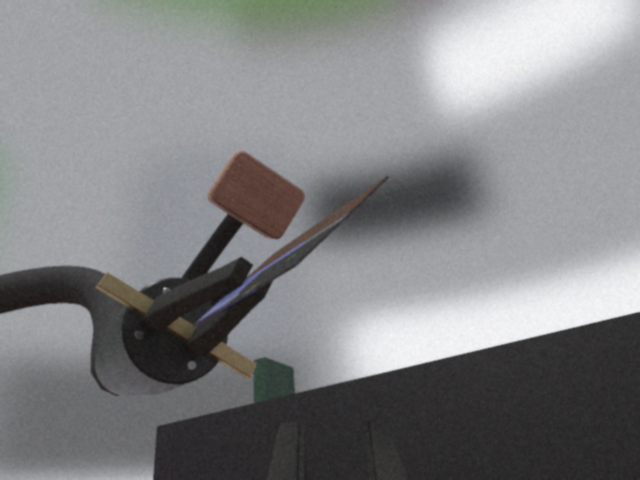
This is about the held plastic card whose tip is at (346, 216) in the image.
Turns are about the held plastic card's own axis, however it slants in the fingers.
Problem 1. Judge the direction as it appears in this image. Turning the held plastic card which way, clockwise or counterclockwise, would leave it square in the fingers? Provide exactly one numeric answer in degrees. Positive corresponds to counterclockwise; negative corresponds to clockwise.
18
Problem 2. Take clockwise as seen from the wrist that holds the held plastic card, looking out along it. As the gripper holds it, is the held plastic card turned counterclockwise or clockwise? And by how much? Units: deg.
18 degrees counterclockwise
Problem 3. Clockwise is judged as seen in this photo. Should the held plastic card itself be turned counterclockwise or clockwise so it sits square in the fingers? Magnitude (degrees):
18 degrees counterclockwise
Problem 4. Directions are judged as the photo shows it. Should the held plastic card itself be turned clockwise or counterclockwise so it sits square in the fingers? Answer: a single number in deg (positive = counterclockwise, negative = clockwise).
18
